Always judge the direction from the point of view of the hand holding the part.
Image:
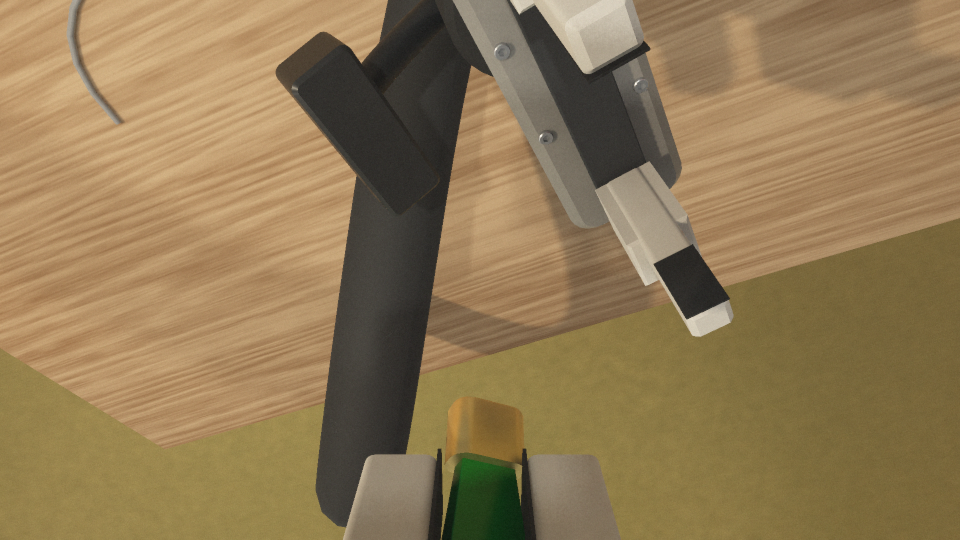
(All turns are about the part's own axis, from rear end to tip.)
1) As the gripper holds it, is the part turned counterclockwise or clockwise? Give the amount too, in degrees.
Clockwise, 24 degrees
